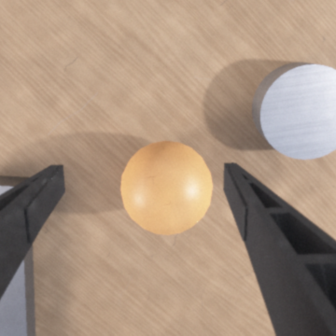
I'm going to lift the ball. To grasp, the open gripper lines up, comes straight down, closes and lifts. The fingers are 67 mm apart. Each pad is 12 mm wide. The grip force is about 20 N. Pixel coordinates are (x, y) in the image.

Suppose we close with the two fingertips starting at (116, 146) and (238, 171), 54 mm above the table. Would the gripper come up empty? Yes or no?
Yes
